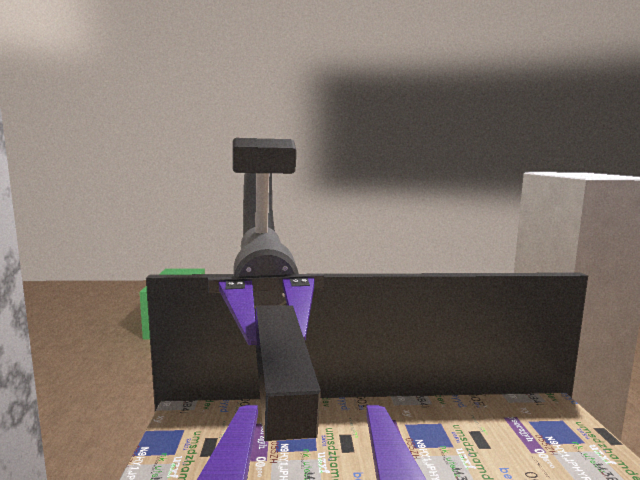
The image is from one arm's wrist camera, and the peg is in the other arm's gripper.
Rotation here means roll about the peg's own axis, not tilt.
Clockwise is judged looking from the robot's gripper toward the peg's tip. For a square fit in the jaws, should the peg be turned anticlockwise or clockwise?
clockwise
